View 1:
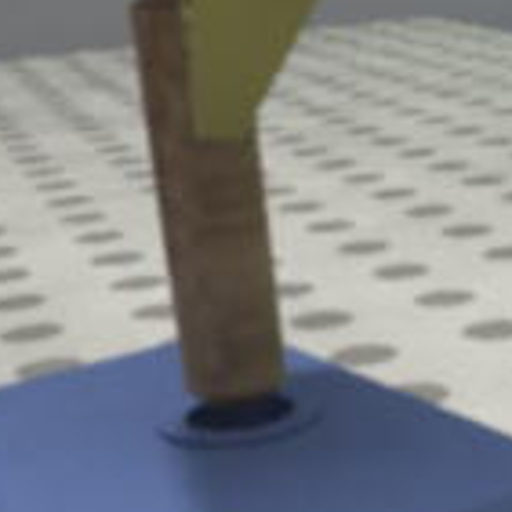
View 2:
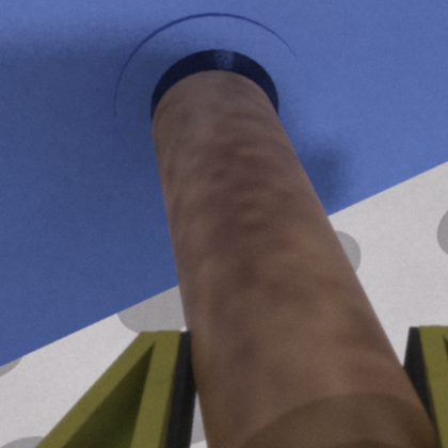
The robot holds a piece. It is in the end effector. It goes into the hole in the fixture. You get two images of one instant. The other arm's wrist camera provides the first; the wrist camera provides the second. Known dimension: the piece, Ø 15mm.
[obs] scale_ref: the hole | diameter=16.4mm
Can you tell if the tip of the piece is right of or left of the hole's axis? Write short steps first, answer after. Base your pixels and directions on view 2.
Leading end at (212, 121), hole at (216, 110)
Gap along the axis ≈ 3.2 mm
Pushed straight in, it lands at (209, 110)
Its miss has a component of 6.9 px left
Scale that way ≈ 7.9 px/mm
Offset = 6.9 / 7.9 = 0.9 mm
Answer: Left

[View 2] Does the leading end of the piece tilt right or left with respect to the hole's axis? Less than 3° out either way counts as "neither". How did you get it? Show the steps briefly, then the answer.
Leading end at (212, 121)
50 mm back along its center line: (311, 418)
If it were straight, that would be at (318, 416)
The difference has a component of 6.9 px left
At about 14.16 px/mm, that's 6.9 / 14.16 = 0.5 mm
Its rear end leans asin(0.5 / 50) = 1° that way, so its leading end points right
Answer: neither

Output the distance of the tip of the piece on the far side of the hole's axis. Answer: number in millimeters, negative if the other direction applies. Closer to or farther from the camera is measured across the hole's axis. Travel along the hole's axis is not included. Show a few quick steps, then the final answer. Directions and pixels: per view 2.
View 2: leading end at (212, 121), hole at (216, 110)
View 1: leading end at (237, 393), hole at (240, 411)
Let g be the gap along the axis, d the offset away from view 2's camera, and s the offset to the right in view 2
s ≈ -0.9 mm
In view 2 it looks 1.1 mm out along the axis: 0.43 g + 0.9 d + 0.01 s = 1.1
In view 1 it looks 2.7 mm out along the axis: 0.94 g + 0.11 d + 0.31 s = 2.7
Solving: g = 3.2 mm, d = -0.3 mm
Answer: -0.3
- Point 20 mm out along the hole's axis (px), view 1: (222, 280)
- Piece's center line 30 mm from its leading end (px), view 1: (210, 191)
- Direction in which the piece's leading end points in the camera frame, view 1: [0.06, 0.93, 0.37]
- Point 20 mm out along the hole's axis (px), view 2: (245, 187)
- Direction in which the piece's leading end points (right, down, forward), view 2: [-0.31, -0.51, 0.80]
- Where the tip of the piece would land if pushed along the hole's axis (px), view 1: (240, 413)
